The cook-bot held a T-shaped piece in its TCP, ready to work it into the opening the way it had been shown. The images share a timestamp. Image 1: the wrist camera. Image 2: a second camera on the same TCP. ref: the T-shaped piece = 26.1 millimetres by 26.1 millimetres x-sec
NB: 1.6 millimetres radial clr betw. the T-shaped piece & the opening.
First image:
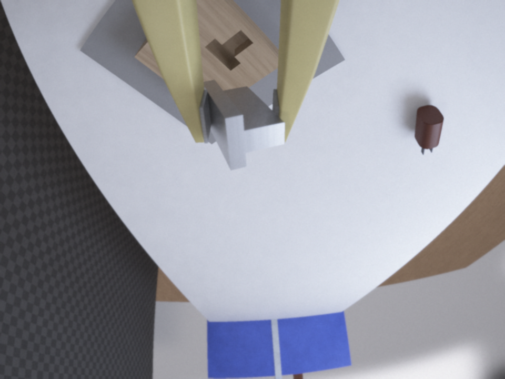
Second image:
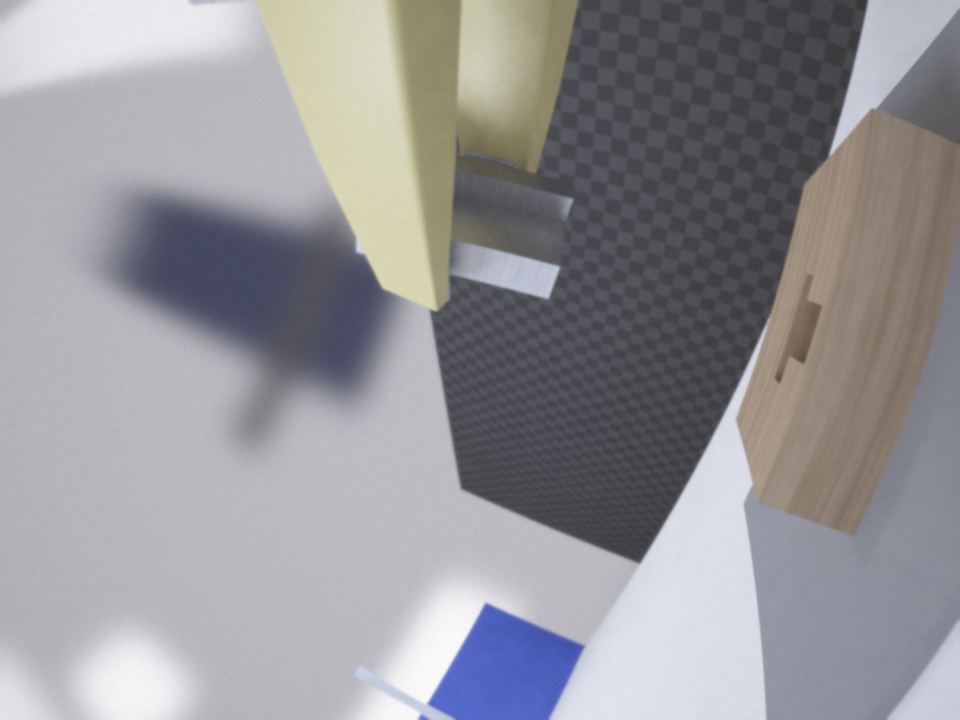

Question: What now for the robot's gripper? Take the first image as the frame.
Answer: Swing the T-shaped piece's tail end 16.1° to the left and 14.5° away from the viewer, pivoting on its tip. Twist it 39.2° anticlockwise, as seen from its tail end. Shift the T-shaped piece 3 mm to the right and 3 mm toward the viewer. Then slide it straight in.
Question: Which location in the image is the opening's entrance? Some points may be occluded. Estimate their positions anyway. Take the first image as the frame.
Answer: [232, 47]
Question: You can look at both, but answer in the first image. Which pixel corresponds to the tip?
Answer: [226, 98]
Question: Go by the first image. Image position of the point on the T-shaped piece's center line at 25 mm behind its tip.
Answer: [239, 115]
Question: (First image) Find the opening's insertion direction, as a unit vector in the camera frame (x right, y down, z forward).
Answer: [-0.05, -0.81, 0.58]
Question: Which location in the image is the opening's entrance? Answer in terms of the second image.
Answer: [801, 328]
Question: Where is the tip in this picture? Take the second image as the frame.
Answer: [558, 250]
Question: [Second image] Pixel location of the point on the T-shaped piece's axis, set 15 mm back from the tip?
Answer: [502, 235]
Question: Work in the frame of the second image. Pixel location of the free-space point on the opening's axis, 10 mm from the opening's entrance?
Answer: [764, 315]
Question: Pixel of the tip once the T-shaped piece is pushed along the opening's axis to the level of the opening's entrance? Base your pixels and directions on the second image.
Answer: [798, 326]
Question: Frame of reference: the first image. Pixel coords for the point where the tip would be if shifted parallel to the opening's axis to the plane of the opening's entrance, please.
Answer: [227, 50]
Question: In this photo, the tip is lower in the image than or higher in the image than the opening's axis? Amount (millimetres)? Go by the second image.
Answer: 0 mm
